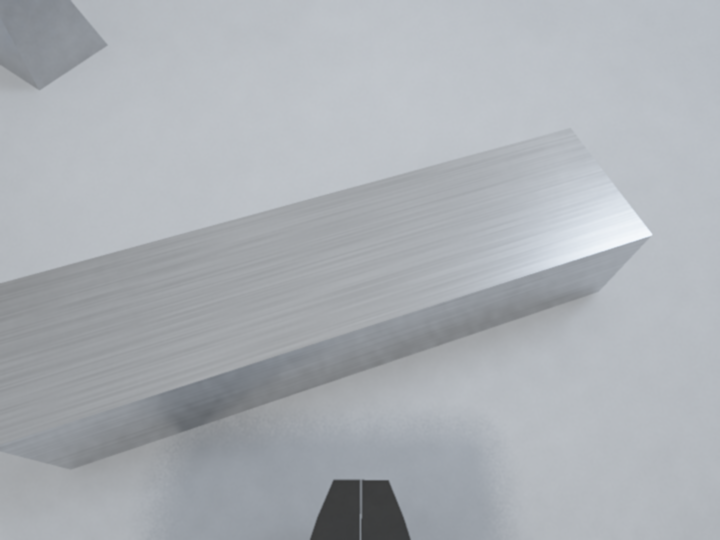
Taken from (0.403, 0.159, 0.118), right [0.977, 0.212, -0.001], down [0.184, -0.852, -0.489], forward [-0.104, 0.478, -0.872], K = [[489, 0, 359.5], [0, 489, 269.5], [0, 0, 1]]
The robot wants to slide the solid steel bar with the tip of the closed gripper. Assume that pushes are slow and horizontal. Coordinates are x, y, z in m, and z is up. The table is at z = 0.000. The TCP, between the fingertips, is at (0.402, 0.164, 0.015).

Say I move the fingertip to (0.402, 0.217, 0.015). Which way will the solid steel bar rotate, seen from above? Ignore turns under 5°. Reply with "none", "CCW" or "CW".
CCW

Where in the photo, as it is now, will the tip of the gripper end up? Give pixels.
(405, 272)

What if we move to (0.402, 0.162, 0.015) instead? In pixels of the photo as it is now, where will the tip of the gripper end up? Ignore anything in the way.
(358, 524)

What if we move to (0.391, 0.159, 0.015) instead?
(298, 531)
